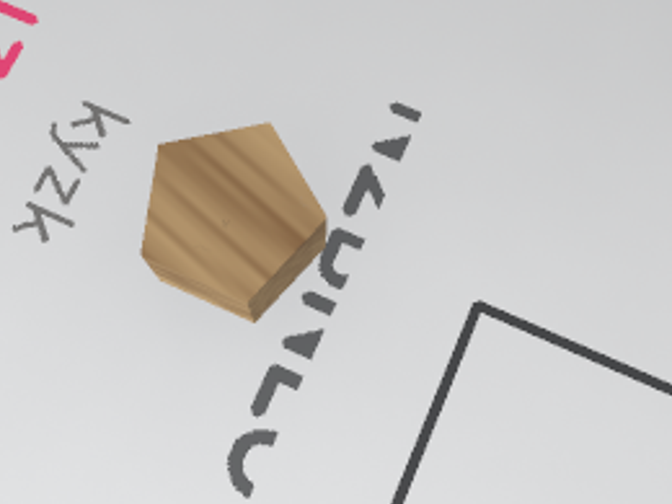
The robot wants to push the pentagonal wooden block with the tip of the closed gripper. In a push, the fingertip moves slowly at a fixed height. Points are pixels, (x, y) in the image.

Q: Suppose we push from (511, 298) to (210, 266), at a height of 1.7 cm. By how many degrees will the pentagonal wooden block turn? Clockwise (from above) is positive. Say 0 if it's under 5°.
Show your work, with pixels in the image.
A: In the image, it goes mostly left.
The center of mass is at (233, 223). Projected to the push's height, it's at (231, 217).
The push's line passes below the center of mass.
Pushing left, below the center of mass, turns it clockwise.
Answer: 39
